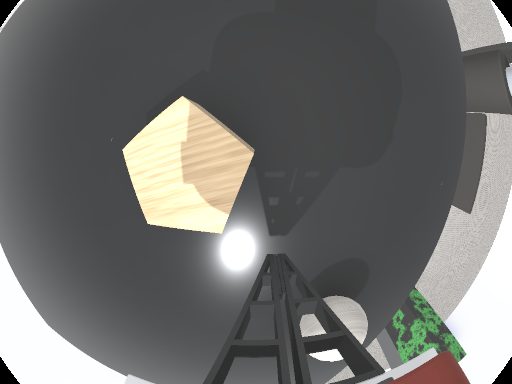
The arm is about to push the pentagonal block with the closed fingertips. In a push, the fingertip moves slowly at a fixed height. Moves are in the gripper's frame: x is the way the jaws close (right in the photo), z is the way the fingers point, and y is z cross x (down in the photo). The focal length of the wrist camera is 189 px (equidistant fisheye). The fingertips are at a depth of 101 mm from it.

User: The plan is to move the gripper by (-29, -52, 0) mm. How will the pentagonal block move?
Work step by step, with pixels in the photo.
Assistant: The push goes from (275, 257) to (215, 164).
In the photo, it goes mostly up.
The center of mass is at (188, 168).
The push's line passes right of the center of mass.
Pushing up, right of the center of mass, turns it counterclockwise.
Answer: It slides, and turns counterclockwise by about 20° (seen from above).

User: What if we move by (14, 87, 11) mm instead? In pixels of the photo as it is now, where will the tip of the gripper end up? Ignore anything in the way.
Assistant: (286, 324)
